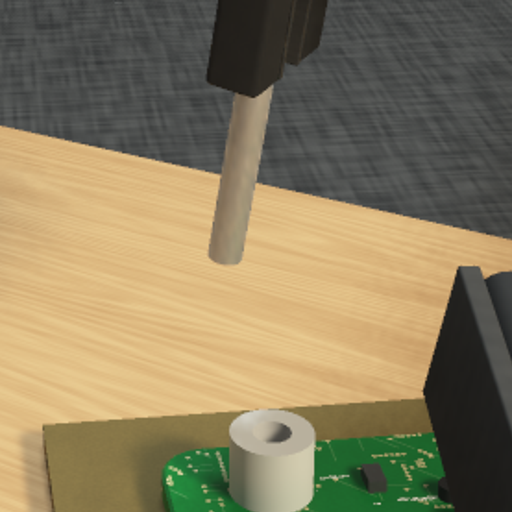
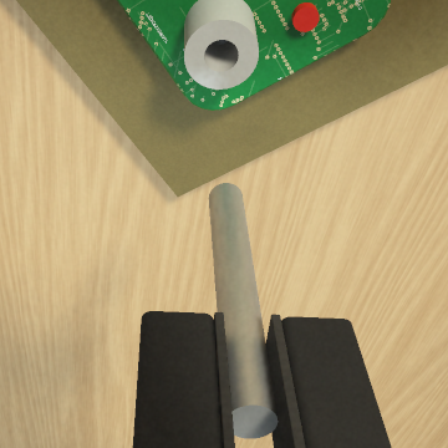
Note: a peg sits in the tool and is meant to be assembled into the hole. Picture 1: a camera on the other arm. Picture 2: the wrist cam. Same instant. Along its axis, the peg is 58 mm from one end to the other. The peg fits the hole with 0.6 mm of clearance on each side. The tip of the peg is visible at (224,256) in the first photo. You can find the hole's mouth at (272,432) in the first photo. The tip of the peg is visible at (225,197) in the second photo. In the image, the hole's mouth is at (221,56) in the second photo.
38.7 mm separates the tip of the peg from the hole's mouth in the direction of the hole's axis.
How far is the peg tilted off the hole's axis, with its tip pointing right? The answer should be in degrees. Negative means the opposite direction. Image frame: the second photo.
-2
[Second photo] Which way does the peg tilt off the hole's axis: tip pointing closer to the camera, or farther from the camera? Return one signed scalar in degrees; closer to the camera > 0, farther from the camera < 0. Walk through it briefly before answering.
If it were straight, the peg would be seen about 40° from end-on
It's seen about 31° from end-on
Its back end leans 40 - 31 = 9° closer to the camera, so its tip points farther from the camera
Final answer: -9
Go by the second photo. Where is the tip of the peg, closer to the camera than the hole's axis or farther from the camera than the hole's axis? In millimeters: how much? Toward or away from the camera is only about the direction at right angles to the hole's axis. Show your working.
The second photo: tip at (225,197), hole at (221,56)
The first photo: tip at (224,256), hole at (272,432)
Let g be the gap along the axis, d the offset away from the second photo's camera, and s the offset to the right in the second photo
s ≈ -1.2 mm
In the second photo it looks 27.5 mm out along the axis: 0.47 g + 0.88 d + 0.01 s = 27.5
In the first photo it looks 34.3 mm out along the axis: 0.84 g + 0.13 d - 0.53 s = 34.3
Solving: g = 38.4 mm, d = 10.7 mm
Final answer: farther, 10.7 mm
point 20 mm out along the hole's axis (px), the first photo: (273,348)
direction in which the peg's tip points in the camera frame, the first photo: [-0.07, 0.88, 0.48]
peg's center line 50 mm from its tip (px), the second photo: (246,378)
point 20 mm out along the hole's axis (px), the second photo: (224,102)
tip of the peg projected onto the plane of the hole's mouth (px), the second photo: (218,96)
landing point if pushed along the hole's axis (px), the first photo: (224,419)
